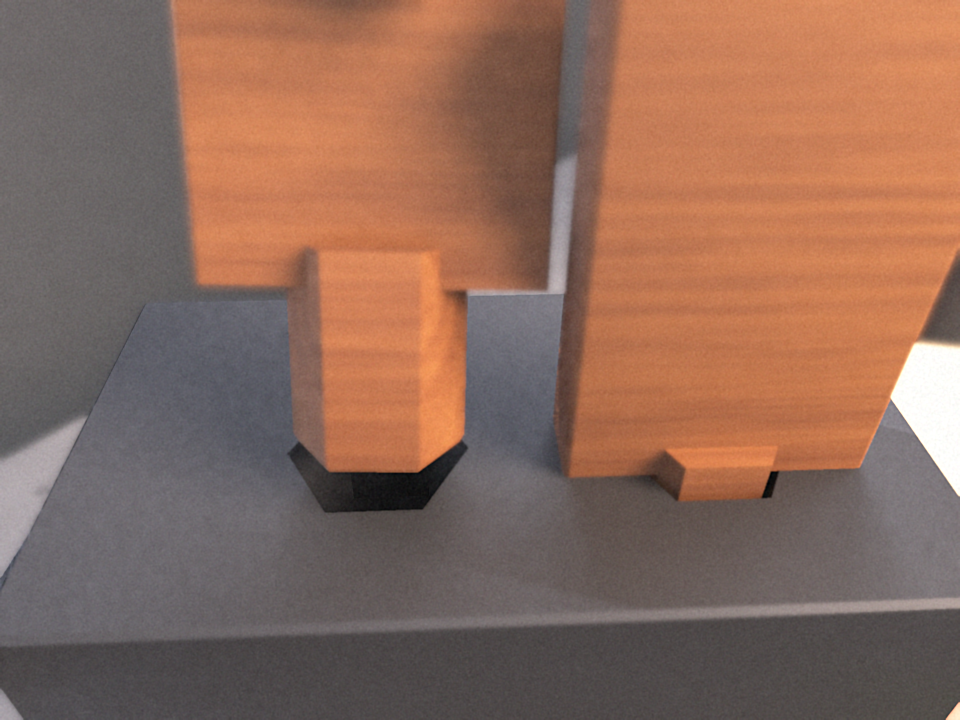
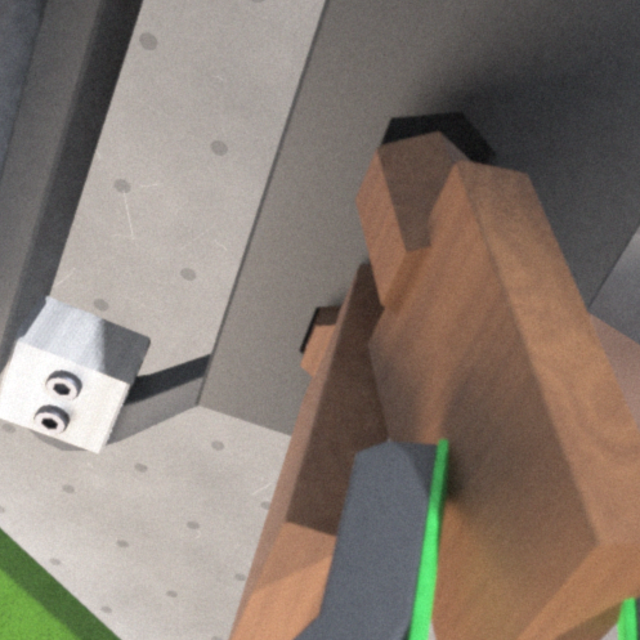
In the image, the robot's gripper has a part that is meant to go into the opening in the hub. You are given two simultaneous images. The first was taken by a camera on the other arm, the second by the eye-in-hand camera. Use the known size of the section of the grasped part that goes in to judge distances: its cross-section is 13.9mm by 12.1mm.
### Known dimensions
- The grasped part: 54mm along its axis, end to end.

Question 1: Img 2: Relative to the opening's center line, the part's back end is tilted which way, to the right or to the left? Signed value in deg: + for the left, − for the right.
-20
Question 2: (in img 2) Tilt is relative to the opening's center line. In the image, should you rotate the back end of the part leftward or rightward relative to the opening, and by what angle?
Leftward, 20°
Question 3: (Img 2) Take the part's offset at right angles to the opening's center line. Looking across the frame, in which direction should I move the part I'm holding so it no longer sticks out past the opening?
To the right.
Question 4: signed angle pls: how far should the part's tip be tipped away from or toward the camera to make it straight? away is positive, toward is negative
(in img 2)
+6°
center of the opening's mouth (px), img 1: [378, 450]
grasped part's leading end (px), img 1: [379, 440]
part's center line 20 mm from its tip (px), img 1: [376, 193]
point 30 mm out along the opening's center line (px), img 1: [342, 111]
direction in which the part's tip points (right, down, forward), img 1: [-0.03, 0.95, 0.31]
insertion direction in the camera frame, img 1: [-0.01, 0.78, 0.63]
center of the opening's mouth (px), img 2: [436, 169]
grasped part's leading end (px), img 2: [416, 180]
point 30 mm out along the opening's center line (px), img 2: [400, 336]
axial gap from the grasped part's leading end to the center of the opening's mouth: 0.30 cm
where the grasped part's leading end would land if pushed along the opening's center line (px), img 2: [419, 166]
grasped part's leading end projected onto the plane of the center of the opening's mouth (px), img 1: [381, 466]
